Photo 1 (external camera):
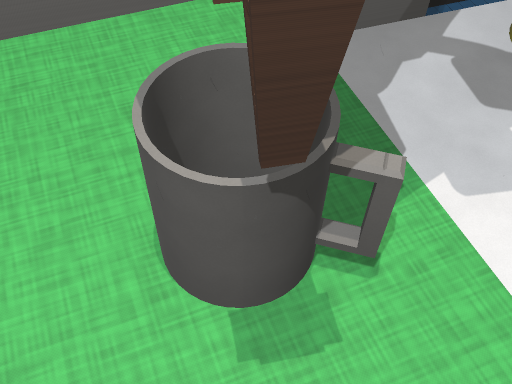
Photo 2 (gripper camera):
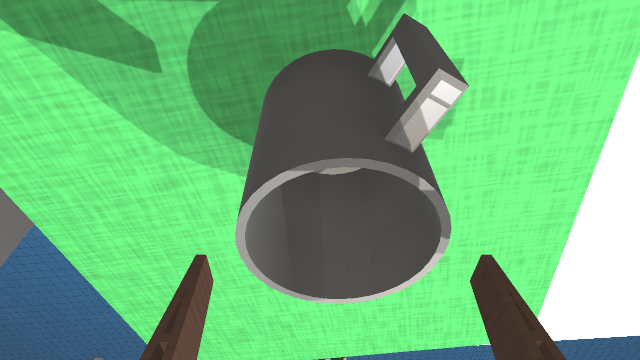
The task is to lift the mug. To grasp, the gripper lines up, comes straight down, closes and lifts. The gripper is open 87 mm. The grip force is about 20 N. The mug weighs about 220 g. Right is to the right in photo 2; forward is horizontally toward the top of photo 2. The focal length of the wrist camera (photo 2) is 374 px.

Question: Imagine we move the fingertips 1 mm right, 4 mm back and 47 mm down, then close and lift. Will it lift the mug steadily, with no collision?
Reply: Yes

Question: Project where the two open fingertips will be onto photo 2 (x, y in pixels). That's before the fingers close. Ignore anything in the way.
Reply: (238, 183) and (439, 184)
